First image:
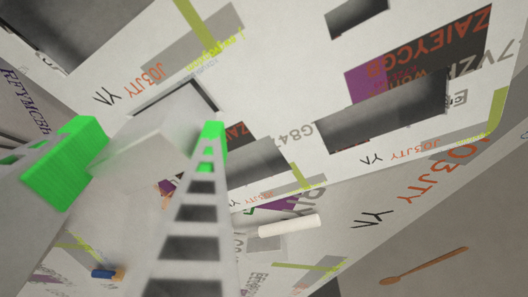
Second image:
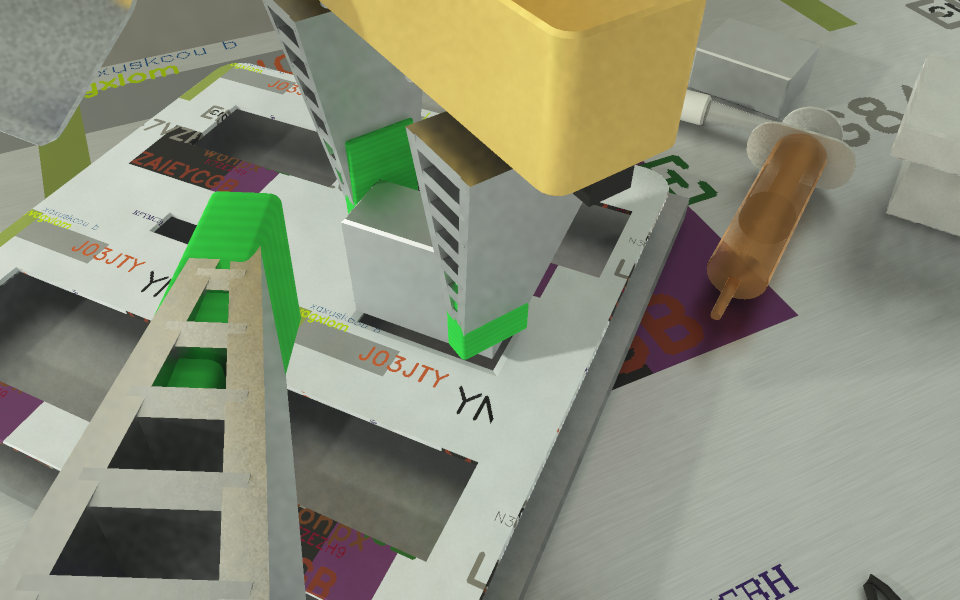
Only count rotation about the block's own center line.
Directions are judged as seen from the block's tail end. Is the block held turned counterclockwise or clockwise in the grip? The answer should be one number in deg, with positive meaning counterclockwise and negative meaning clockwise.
31
